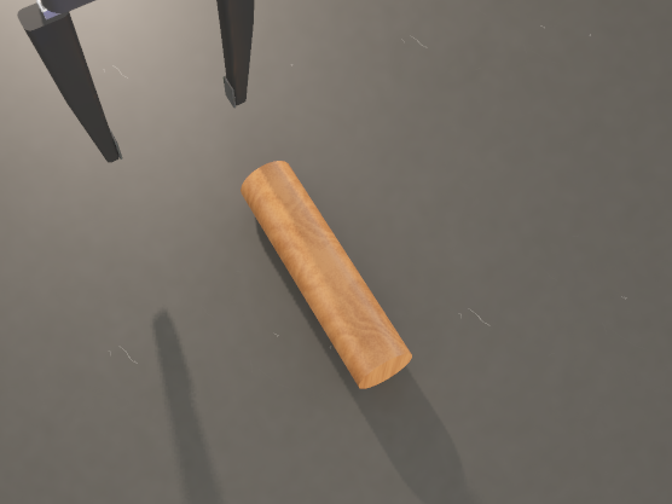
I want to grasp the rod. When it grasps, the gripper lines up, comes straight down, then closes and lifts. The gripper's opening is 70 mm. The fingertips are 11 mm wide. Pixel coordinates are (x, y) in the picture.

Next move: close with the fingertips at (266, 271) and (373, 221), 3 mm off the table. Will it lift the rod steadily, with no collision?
Yes
